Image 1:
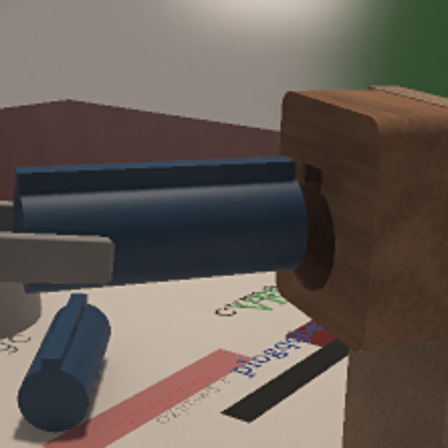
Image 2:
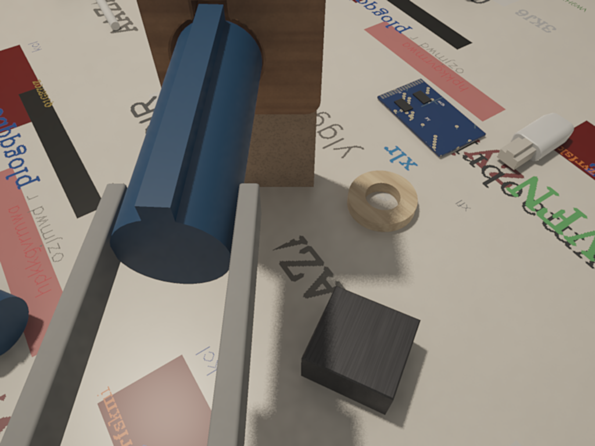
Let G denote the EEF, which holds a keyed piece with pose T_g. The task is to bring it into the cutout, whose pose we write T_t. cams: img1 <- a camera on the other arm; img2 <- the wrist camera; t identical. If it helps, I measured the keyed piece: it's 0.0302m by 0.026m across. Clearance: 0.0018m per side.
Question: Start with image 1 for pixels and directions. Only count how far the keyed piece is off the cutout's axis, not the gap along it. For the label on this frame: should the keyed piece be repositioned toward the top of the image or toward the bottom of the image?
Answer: Bottom
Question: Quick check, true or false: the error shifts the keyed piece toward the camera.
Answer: True
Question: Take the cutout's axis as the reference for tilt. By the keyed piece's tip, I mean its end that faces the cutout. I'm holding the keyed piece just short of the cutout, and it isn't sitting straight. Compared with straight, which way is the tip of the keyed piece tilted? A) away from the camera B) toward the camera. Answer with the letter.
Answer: B
